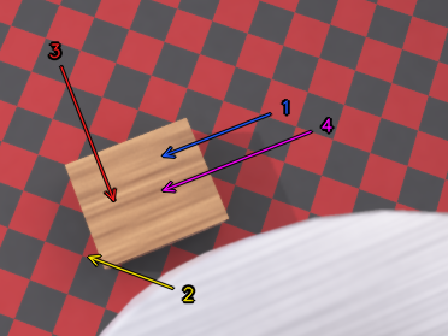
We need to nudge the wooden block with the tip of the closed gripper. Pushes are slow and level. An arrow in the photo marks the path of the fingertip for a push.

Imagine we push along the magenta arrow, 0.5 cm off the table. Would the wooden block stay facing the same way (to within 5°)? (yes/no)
yes
